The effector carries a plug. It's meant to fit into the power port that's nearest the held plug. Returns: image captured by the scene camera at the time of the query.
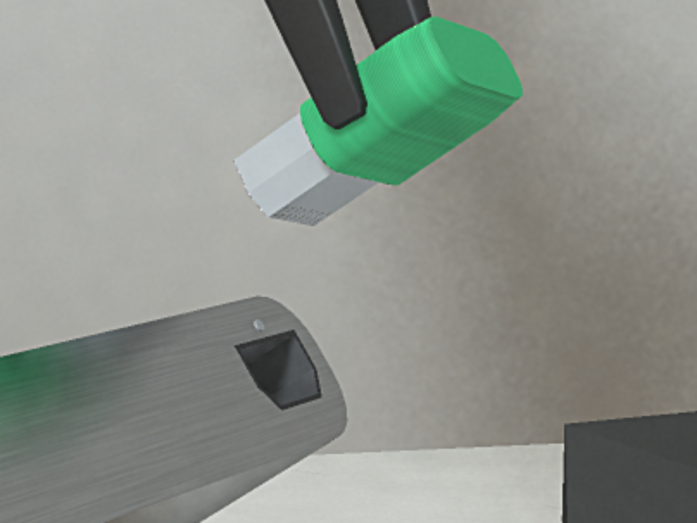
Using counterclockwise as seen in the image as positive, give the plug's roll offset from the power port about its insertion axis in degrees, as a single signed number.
-13
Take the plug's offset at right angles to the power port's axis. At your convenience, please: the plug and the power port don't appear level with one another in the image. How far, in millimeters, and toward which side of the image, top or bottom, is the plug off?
Toward the top, 22.7 mm
